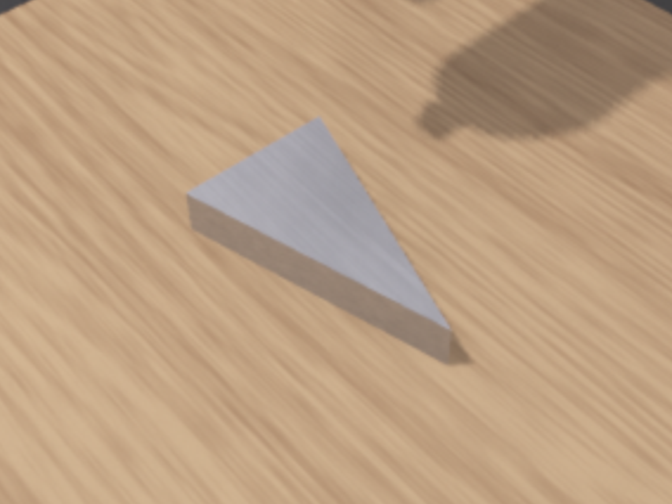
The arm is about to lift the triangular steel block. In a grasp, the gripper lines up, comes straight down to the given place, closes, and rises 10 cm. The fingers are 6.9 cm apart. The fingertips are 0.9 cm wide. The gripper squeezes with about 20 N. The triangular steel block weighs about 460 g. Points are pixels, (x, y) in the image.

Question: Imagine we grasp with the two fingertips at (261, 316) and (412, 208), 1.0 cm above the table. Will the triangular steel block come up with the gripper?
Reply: Yes.
